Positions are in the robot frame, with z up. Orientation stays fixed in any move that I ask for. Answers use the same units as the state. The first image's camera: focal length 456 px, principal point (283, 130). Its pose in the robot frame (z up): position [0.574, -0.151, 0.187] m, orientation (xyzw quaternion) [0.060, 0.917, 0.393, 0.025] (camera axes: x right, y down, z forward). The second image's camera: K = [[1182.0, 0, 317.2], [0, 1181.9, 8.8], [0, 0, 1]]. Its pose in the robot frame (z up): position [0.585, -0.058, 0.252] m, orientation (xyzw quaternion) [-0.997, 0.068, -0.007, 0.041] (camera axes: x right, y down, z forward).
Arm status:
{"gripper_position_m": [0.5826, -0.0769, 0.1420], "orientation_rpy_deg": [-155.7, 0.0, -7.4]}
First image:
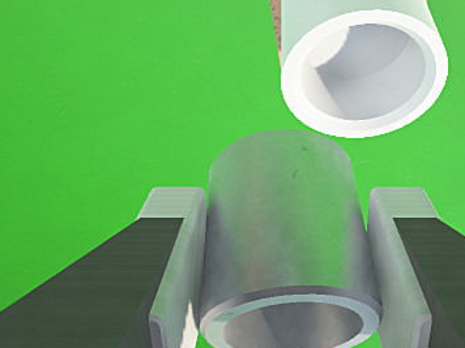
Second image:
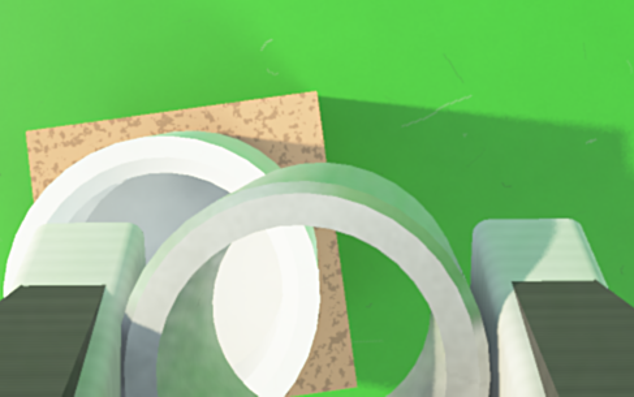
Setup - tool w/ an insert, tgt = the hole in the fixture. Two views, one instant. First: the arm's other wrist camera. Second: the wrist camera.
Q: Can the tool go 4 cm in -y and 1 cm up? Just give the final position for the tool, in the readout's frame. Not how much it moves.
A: [0.5826, -0.1169, 0.1520]
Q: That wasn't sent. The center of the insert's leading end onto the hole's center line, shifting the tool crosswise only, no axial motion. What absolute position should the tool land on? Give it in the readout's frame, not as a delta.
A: [0.5629, -0.0773, 0.1420]
